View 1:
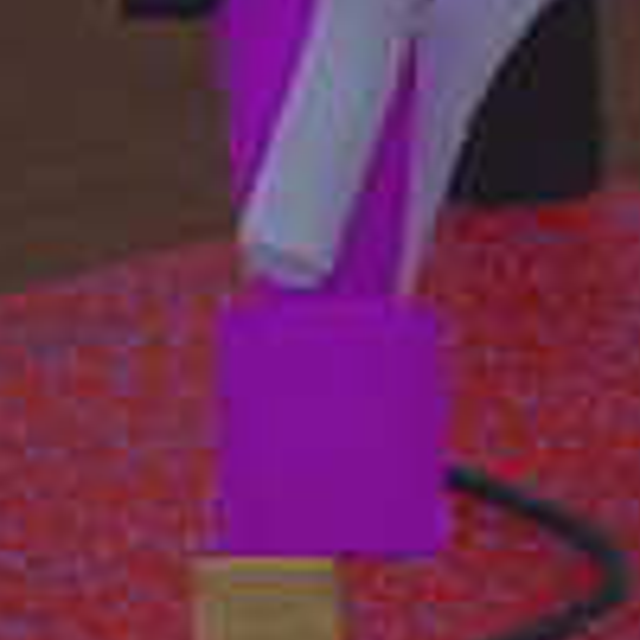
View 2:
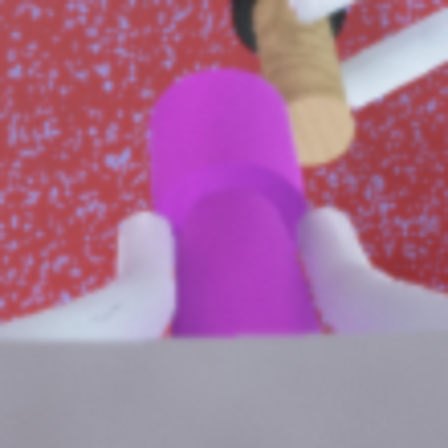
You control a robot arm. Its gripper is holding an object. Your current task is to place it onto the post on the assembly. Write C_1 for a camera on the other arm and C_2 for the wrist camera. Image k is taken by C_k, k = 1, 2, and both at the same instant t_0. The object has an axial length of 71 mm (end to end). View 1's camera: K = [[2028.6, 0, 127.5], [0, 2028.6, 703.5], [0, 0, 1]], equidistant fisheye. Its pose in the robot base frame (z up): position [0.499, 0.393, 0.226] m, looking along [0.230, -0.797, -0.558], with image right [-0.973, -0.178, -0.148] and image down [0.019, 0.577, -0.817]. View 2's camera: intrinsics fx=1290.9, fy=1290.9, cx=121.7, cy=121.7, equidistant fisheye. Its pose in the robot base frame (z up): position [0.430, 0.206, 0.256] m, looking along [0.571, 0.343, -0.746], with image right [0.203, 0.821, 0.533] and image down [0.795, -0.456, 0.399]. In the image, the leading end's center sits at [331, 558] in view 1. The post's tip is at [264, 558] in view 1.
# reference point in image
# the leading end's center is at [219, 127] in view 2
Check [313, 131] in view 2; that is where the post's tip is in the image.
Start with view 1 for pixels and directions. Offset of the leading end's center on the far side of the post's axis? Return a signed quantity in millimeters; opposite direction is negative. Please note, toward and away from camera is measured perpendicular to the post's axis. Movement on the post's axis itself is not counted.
10.3
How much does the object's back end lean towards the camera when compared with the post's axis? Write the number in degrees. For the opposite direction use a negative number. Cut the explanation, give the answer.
1
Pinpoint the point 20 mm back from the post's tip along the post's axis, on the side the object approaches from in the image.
[255, 269]
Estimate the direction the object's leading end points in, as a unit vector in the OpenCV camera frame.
[0.02, 1.00, 0.05]
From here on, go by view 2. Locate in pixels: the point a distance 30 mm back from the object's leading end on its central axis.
[240, 301]
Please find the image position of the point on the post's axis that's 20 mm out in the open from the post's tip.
[334, 242]
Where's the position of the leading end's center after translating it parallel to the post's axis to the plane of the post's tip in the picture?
[218, 125]
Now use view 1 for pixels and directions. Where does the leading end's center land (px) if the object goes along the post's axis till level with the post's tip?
[331, 562]
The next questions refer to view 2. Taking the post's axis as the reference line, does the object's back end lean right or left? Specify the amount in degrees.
Right, 1°
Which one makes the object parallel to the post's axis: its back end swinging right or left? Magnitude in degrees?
Left, 1°
